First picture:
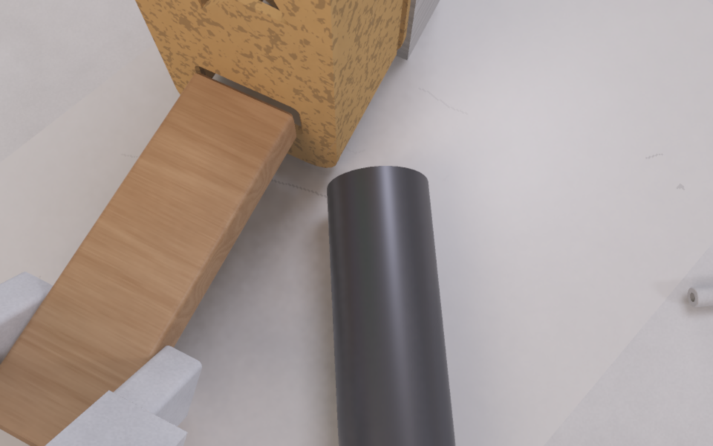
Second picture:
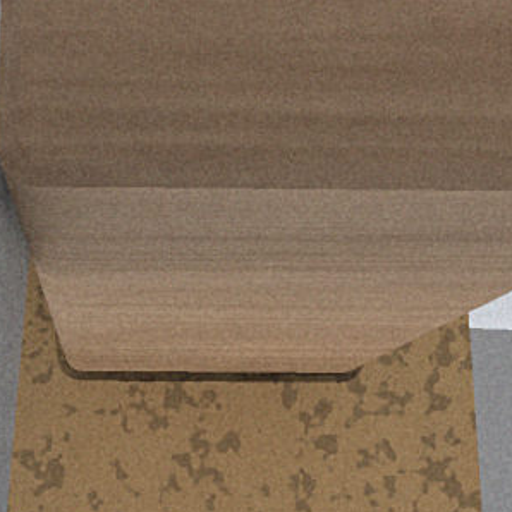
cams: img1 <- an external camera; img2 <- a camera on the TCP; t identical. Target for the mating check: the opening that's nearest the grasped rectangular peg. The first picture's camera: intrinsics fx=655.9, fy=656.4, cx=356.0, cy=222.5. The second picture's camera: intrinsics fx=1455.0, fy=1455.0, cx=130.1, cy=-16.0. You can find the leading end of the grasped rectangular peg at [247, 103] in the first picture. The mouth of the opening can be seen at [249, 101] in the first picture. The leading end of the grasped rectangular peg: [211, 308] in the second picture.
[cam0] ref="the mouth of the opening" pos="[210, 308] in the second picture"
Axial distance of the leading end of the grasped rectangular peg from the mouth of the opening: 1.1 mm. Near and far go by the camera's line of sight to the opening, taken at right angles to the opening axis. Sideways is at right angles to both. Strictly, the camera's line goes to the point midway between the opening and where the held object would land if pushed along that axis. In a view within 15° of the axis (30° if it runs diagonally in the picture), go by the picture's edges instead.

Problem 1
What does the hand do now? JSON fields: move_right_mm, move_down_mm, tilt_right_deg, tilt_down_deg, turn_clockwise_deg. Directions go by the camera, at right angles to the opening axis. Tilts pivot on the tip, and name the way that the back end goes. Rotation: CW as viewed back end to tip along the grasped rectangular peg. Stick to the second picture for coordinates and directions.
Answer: {"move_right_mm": -0.1, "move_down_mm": -0.1, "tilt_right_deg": 0, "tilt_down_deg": 0, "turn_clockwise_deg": 0}
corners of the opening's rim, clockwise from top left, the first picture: [195, 66], [297, 111], [300, 134], [206, 92]
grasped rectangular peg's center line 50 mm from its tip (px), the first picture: [170, 227]
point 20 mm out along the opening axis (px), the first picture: [219, 148]
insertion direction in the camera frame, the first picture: [0.44, -0.84, 0.31]
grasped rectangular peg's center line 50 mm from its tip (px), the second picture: [244, 249]
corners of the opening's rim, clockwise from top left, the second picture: [65, 244], [352, 247], [358, 374], [62, 372]
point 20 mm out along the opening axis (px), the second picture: [221, 289]
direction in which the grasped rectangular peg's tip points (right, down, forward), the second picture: [-0.01, 0.33, 0.94]
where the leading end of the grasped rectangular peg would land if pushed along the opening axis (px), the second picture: [210, 309]
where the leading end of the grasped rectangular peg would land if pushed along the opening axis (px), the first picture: [249, 100]
